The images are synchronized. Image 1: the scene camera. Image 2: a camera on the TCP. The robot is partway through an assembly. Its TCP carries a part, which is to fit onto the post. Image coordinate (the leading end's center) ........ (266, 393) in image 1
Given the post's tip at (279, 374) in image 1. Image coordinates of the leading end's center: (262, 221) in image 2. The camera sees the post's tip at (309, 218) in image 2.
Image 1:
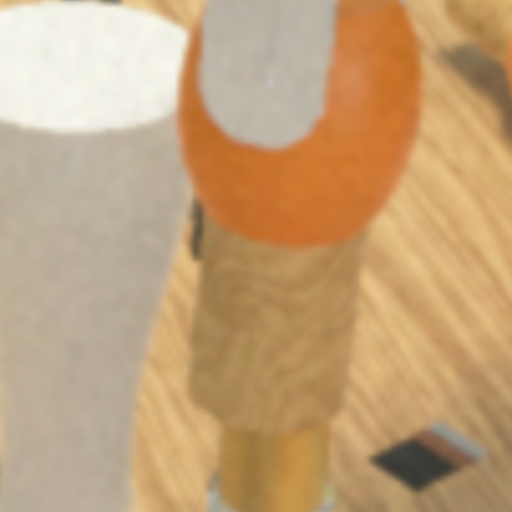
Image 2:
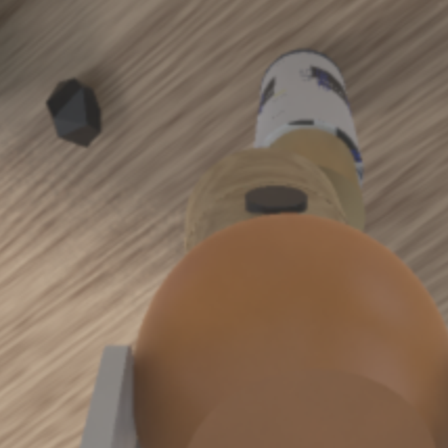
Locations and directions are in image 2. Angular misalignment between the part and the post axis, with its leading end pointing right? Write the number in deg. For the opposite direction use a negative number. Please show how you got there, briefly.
Leading end at (262, 221)
50 mm back along its center line: (286, 349)
If it were straight, that would be at (253, 346)
The difference has a component of 32.8 px right
At about 6.99 px/mm, that's 32.8 / 6.99 = 4.7 mm
Its back end leans asin(4.7 / 50) = 5° that way, so its leading end points left
Final answer: -5

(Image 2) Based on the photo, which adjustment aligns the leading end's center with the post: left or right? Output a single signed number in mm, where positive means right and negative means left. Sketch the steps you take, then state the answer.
Leading end at (262, 221), post at (309, 218)
Gap along the axis ≈ 1.5 mm
Pushed straight on, it lands at (263, 218)
Its miss has a component of 46.6 px left
Scale that way ≈ 5.18 px/mm
Offset = 46.6 / 5.18 = 9.0 mm
Final answer: 9.0

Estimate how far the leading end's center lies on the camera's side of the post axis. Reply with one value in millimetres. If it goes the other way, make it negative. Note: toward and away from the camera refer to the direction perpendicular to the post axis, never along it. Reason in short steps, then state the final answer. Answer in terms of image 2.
Image 2: leading end at (262, 221), post at (309, 218)
Image 1: leading end at (266, 393), post at (279, 374)
Let g be the gap along the axis, d the offset away from image 2's camera, and s the offset to the right in image 2
s ≈ -9.0 mm
In image 2 it looks 0.1 mm out along the axis: 0.36 g + 0.93 d + 0.07 s = 0.1
In image 1 it looks -3.5 mm out along the axis: 0.83 g - 0.14 d + 0.54 s = -3.5
Solving: g = 1.7 mm, d = 0.1 mm
Final answer: -0.1

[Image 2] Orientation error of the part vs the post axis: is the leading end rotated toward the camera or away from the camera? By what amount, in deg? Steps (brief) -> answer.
If it were straight, the part would be seen about 21° from end-on
It's seen about 22° from end-on
Its back end leans 22 - 21 = 1° away from the camera, so its leading end points toward the camera
Final answer: 1° toward
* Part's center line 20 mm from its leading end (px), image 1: (276, 297)
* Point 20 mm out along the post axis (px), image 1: (285, 284)
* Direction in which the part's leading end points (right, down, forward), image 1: [-0.07, 0.85, 0.52]
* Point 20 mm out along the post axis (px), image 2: (311, 258)
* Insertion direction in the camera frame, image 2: [0.07, -0.41, 0.91]
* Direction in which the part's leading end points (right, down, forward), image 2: [-0.03, -0.43, 0.90]
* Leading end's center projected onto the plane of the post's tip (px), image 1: (265, 400)

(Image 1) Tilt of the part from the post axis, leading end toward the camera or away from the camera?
Toward

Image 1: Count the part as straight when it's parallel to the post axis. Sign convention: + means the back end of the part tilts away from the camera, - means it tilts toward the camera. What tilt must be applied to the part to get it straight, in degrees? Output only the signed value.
-5
